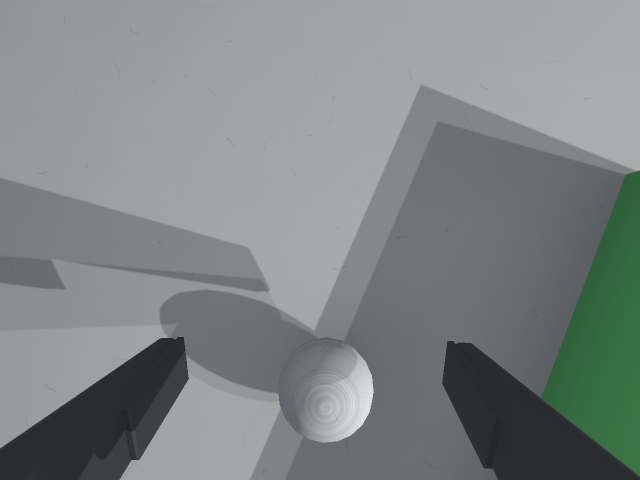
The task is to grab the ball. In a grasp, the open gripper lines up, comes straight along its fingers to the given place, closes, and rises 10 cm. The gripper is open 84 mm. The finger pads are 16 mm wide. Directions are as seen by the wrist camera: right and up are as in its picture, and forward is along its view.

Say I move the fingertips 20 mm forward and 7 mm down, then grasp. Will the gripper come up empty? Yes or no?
No

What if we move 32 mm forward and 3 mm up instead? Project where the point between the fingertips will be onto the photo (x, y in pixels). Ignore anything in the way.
(315, 325)
